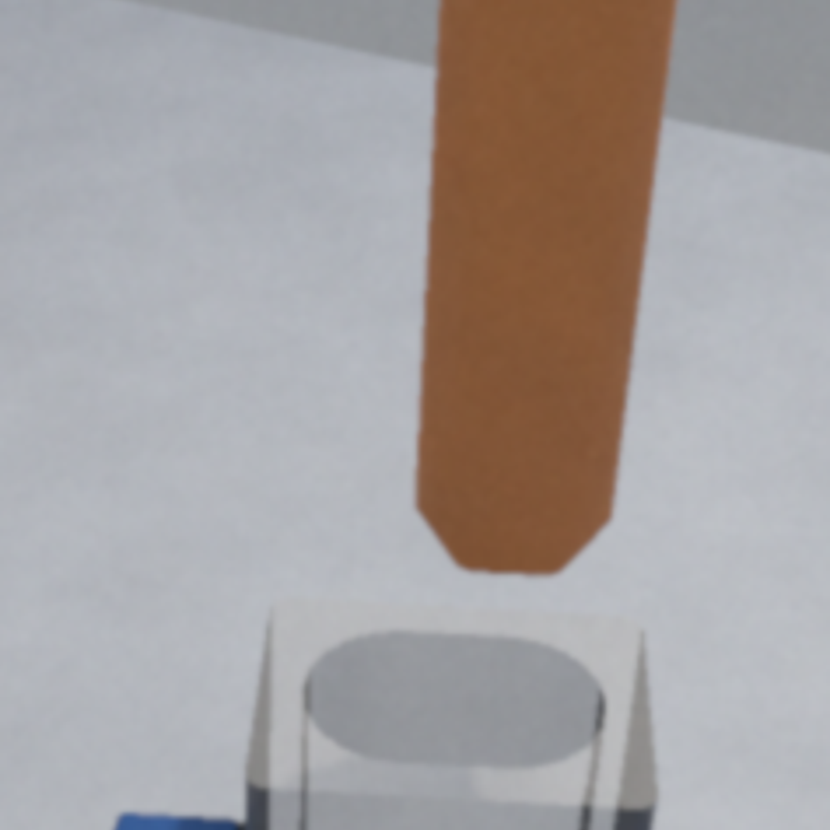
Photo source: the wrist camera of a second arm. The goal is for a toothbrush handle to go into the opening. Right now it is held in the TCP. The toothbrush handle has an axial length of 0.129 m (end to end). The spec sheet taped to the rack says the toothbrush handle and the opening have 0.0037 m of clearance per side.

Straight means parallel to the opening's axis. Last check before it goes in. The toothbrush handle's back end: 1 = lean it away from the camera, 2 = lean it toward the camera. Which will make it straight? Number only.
1
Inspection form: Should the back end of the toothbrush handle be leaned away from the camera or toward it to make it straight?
The back end should be leaned 2° away from the camera.
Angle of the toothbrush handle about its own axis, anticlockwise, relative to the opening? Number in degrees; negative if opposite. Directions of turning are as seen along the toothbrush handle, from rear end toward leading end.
0
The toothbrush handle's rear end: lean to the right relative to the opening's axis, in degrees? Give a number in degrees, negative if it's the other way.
0
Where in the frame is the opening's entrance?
(455, 697)
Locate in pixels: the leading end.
(509, 557)
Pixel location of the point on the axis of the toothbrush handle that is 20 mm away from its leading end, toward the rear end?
(534, 272)
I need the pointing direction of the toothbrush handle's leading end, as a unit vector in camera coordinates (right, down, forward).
[-0.06, 0.80, 0.60]
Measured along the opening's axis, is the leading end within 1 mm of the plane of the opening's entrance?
No
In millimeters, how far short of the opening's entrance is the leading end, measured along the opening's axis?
11 mm
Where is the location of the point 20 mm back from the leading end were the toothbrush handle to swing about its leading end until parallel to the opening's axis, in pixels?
(536, 265)
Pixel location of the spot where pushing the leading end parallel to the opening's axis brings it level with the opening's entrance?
(496, 699)
